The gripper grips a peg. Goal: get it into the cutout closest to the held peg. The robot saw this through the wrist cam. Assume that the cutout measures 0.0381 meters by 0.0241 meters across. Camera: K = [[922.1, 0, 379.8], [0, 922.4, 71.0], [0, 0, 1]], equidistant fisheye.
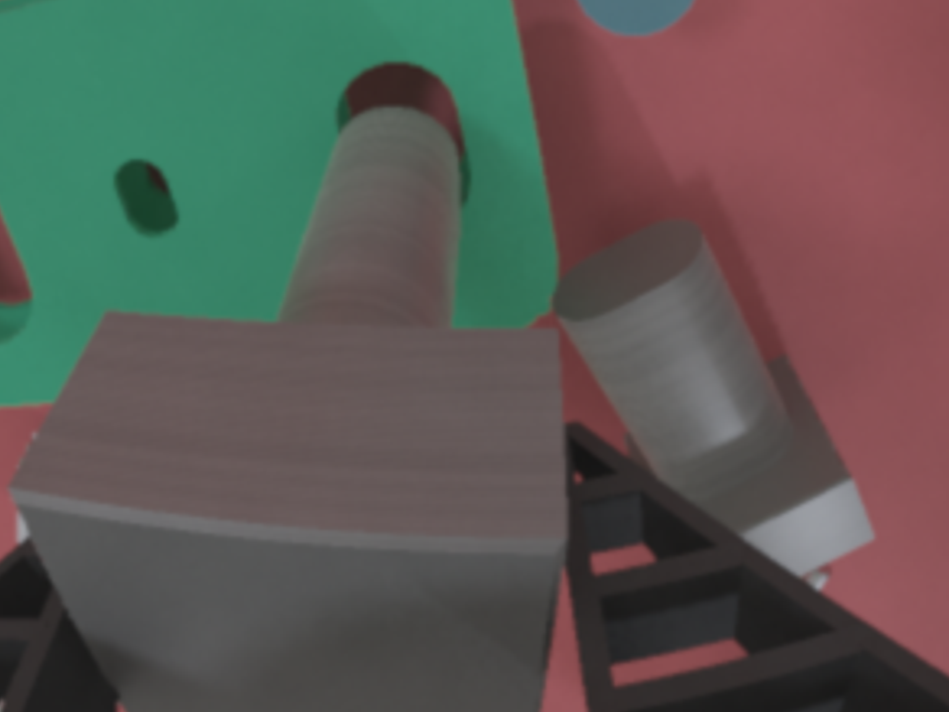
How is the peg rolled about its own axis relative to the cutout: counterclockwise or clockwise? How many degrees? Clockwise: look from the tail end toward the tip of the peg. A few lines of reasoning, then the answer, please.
Across its tip, its midline runs from (336, 193) to (459, 195)
Matched to the cutout, that would run from (338, 203) to (458, 185)
So it's rolled about 10° clockwise
=> Clockwise, 10 degrees
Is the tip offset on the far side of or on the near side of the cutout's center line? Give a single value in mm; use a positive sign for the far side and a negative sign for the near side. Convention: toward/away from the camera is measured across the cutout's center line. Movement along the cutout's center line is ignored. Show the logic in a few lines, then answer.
Tip at (397, 194), cutout at (404, 150)
Gap along the axis ≈ 9.1 mm
Pushed straight in, it lands at (398, 174)
Its miss has a component of 23.6 px to the far side
Scale that way ≈ 4.49 px/mm
Offset = 23.6 / 4.49 = 5.3 mm
=> 5.3
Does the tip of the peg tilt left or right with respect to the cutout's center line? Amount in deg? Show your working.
Tip at (397, 194)
50 mm back along its center line: (362, 369)
If it were straight, that would be at (391, 352)
The difference has a component of 28.8 px left
At about 6.81 px/mm, that's 28.8 / 6.81 = 4.2 mm
Its tail end leans asin(4.2 / 50) = 5° that way, so its tip points right
=> Right, 5 degrees
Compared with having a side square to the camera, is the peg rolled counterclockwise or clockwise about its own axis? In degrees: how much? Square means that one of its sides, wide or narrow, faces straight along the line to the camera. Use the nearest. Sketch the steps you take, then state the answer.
Across its tip, its midline runs from (336, 193) to (459, 195)
Square to the camera, that would run from (336, 182) to (458, 206)
So it's rolled about 12° counterclockwise
=> Counterclockwise, 12 degrees
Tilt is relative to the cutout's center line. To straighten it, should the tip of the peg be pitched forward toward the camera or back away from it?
The tip should be pitched back away from the camera.
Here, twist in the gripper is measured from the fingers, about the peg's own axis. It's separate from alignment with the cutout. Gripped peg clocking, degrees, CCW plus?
-10°
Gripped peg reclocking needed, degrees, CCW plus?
+10°
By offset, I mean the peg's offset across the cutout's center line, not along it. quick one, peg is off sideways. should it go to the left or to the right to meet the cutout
to the right
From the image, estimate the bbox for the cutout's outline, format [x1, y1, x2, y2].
[336, 61, 471, 232]
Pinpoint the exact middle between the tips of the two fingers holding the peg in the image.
(326, 477)
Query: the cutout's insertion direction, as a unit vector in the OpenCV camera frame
[0.03, -0.34, 0.94]
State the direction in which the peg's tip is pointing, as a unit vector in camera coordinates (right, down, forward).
[0.12, -0.41, 0.91]
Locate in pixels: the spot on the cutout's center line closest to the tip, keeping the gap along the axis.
(404, 170)
